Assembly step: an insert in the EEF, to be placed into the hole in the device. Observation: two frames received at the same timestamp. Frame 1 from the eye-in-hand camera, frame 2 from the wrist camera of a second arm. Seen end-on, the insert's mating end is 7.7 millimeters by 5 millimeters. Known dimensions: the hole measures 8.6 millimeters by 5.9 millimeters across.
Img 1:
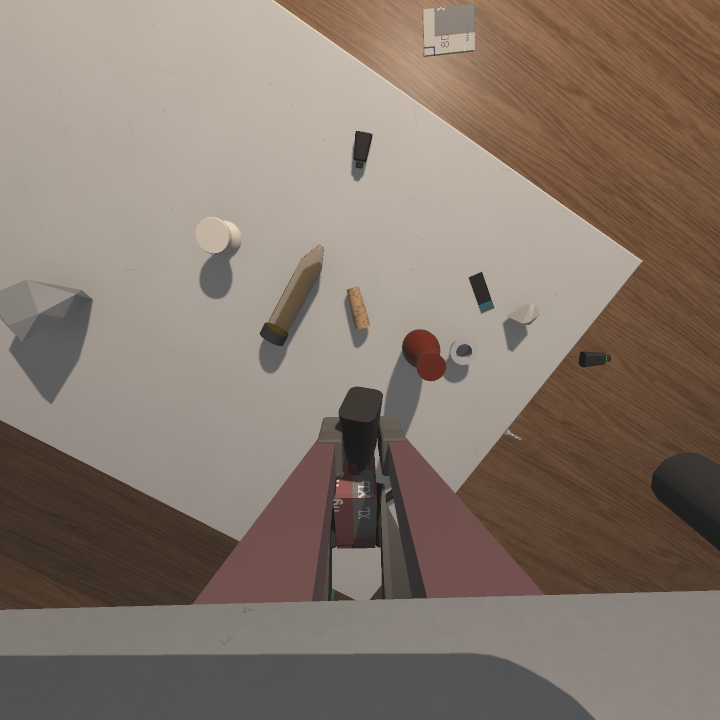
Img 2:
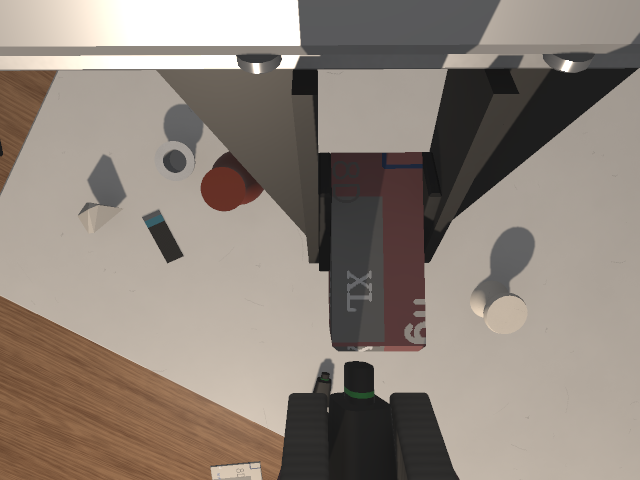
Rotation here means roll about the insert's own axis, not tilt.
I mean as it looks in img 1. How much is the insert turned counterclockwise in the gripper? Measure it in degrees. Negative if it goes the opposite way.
-17

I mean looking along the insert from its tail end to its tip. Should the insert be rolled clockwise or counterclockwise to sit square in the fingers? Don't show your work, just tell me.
Counterclockwise

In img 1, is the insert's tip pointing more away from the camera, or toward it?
Away
